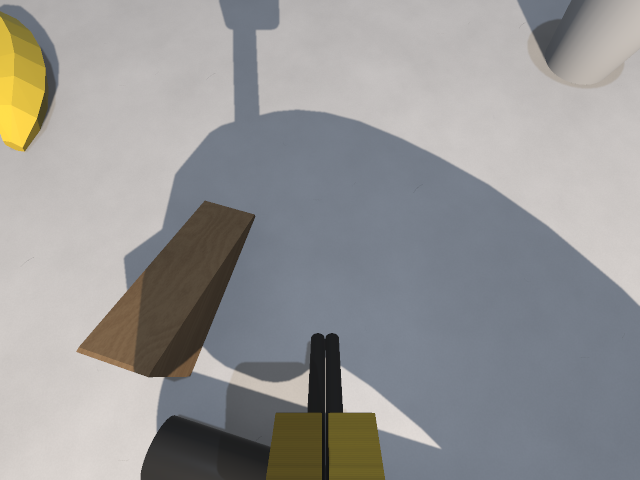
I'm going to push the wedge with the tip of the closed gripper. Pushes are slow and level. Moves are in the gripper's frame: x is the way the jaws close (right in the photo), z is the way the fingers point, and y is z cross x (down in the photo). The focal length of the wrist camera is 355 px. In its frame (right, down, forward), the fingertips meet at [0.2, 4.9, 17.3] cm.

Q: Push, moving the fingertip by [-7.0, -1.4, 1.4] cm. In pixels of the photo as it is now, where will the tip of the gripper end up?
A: [187, 300]

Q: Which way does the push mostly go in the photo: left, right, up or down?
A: left

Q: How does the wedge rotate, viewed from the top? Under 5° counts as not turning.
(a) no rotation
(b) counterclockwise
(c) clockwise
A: a
